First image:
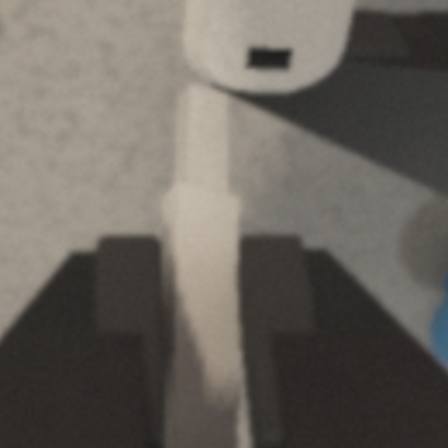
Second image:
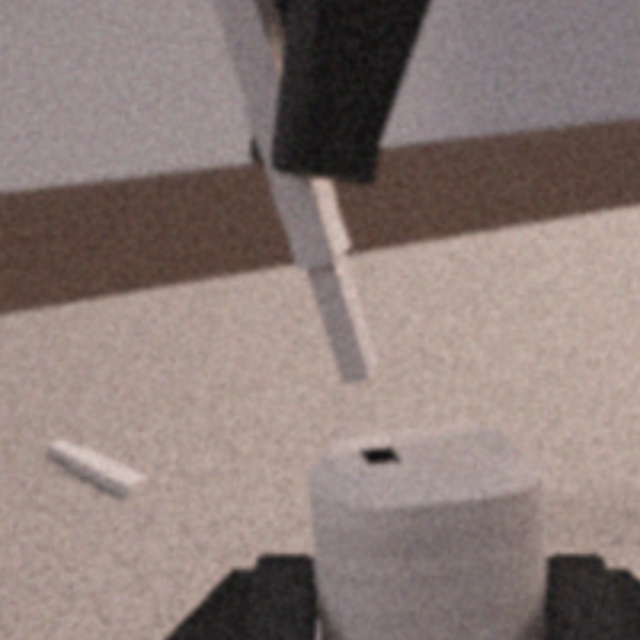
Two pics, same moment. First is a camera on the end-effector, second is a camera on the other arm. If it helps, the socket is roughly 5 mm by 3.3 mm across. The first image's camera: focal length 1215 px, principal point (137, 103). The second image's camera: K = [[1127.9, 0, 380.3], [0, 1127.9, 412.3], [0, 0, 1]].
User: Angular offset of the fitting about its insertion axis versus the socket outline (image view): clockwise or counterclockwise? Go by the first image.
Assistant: clockwise
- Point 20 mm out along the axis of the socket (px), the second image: (369, 248)

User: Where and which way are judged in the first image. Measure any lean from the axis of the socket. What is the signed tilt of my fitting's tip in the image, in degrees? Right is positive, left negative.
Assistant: 2.6°

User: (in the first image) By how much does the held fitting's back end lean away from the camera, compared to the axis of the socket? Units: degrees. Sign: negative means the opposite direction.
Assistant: 13.5
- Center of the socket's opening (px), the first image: (268, 59)
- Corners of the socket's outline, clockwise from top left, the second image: (358, 450), (391, 446), (402, 461), (367, 465)

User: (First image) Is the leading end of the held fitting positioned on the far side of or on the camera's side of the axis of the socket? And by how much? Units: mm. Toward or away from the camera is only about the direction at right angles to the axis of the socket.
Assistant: Camera's side, 1 mm

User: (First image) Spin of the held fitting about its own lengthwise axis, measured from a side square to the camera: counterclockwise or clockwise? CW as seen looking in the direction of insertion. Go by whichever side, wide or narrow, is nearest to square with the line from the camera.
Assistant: Clockwise
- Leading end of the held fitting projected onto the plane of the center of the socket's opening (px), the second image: (364, 434)
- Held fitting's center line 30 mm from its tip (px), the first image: (198, 363)
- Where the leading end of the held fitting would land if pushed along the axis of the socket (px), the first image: (201, 56)
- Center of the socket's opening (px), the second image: (380, 455)
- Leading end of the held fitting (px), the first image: (202, 95)

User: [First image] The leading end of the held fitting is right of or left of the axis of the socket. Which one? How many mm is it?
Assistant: Left, 7 mm

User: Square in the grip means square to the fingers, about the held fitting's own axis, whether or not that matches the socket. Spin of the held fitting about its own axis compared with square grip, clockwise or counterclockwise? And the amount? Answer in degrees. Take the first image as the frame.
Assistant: Clockwise, 24.7°
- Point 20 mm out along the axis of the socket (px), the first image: (280, 191)
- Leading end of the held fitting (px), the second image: (361, 375)

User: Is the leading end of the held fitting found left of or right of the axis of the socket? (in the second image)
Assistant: Left

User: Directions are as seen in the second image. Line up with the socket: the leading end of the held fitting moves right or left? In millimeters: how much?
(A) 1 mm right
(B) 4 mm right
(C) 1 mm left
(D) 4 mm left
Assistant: A

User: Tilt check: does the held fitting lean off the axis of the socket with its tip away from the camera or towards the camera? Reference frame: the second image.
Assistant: Away

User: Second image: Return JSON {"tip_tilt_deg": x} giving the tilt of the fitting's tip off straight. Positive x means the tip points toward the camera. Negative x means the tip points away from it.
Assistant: {"tip_tilt_deg": -1.8}
